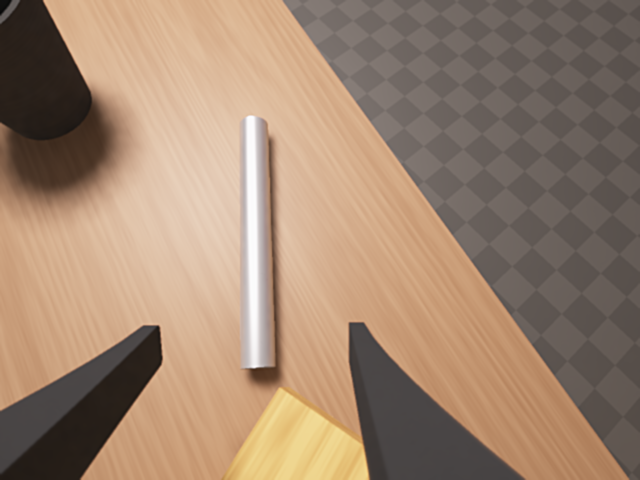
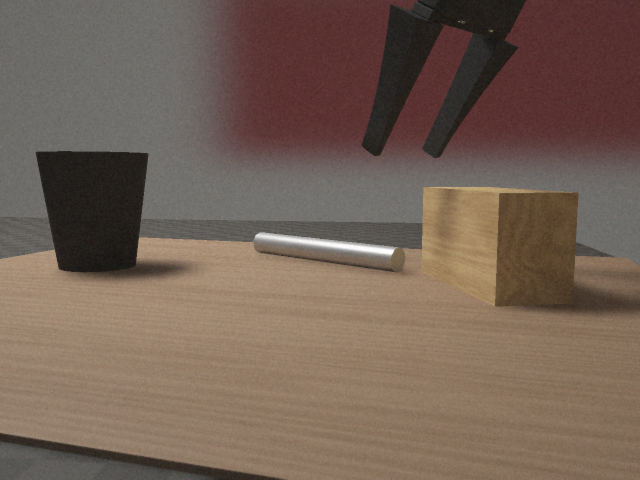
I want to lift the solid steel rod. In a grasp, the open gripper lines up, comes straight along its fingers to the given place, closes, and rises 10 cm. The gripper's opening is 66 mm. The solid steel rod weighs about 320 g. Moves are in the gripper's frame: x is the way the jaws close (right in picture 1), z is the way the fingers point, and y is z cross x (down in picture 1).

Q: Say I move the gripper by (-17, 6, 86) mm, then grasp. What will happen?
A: It's held firmly, and lifts cleanly.
